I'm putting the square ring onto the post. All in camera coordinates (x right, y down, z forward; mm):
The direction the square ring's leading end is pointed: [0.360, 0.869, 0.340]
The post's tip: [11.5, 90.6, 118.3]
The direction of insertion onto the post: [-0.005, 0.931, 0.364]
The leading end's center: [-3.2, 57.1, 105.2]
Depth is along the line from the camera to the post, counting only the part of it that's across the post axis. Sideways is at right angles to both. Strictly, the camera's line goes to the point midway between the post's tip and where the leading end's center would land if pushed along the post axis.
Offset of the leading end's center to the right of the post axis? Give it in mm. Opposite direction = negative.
-14.9
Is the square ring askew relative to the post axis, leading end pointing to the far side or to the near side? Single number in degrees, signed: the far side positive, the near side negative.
1
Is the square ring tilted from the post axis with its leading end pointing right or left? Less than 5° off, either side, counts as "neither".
right
